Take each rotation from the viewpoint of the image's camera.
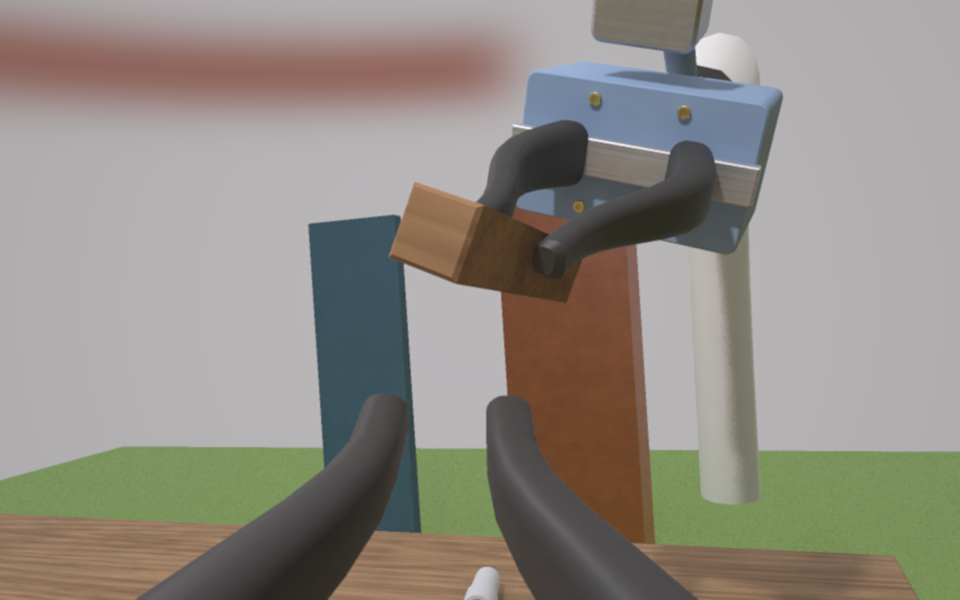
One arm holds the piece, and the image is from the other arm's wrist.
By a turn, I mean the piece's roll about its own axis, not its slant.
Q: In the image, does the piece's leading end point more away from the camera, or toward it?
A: Toward
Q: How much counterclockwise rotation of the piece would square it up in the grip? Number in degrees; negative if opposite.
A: 6
